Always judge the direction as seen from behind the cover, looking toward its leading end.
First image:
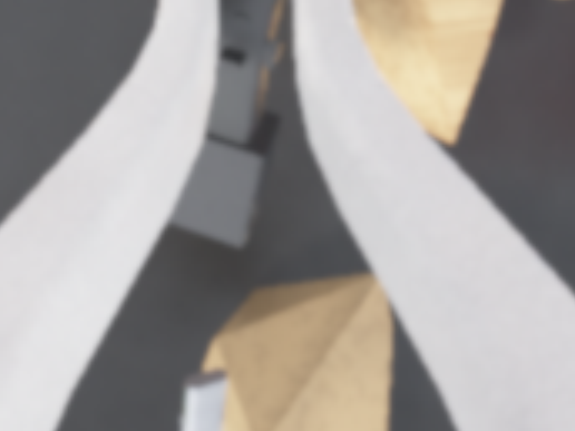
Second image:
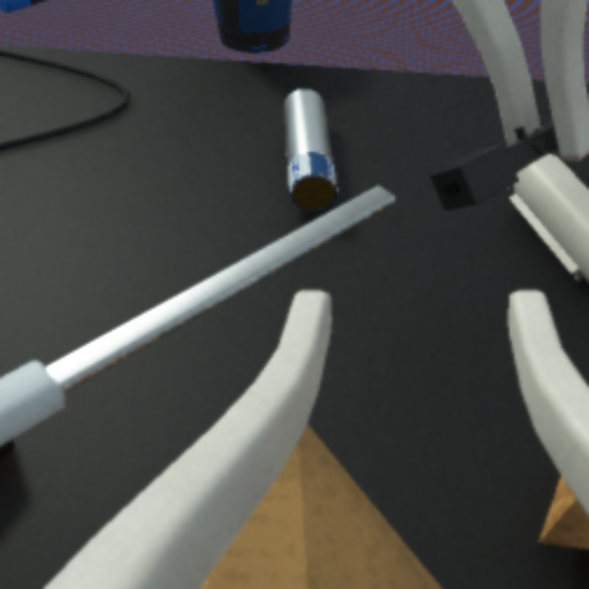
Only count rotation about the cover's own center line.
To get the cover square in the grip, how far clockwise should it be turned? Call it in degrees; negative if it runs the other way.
-15

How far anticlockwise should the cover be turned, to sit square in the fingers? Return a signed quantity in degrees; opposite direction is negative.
15
